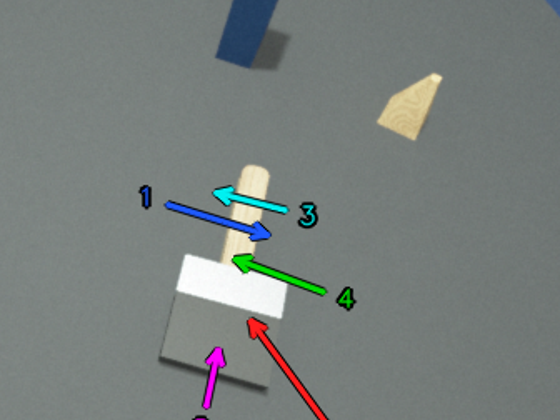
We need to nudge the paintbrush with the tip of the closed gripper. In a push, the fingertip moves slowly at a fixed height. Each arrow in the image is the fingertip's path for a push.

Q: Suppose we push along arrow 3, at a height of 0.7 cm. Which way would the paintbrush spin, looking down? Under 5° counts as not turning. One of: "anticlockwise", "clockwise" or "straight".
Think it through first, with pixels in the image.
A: The push goes from (285, 210) to (216, 192).
In the image, it goes mostly left.
The center of mass is at (229, 288).
The push's line passes above the center of mass.
Pushing left, above the center of mass, turns it counterclockwise.
Answer: anticlockwise
